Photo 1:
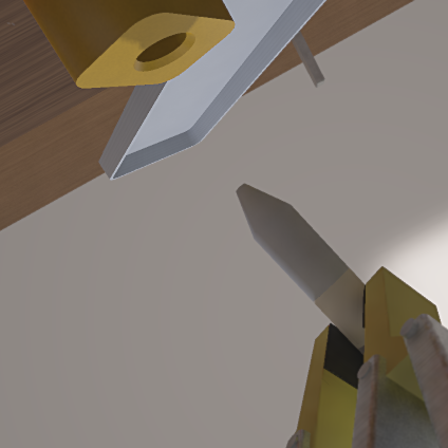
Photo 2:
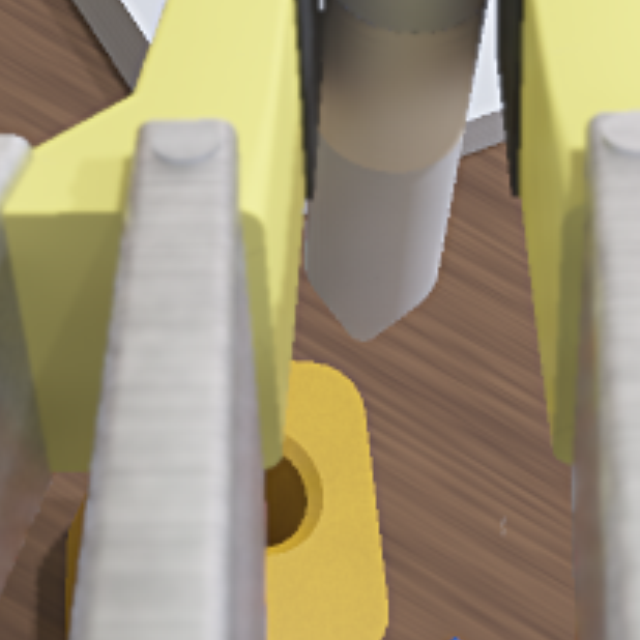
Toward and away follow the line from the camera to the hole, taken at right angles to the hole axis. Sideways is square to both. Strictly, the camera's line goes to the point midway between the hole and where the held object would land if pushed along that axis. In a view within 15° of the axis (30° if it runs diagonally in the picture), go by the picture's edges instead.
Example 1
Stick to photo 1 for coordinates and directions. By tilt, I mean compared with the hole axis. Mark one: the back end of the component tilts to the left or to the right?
right

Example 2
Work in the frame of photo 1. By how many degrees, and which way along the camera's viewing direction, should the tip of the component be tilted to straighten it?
8° toward the camera

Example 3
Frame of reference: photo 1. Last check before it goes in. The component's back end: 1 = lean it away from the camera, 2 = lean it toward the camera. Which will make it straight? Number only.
1

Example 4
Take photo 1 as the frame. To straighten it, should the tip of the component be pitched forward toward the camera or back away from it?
The tip should be pitched forward toward the camera.

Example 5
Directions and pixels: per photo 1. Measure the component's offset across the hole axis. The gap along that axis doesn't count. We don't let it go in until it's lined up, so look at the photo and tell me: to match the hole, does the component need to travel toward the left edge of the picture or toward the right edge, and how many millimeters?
Toward the right edge, 0.8 mm
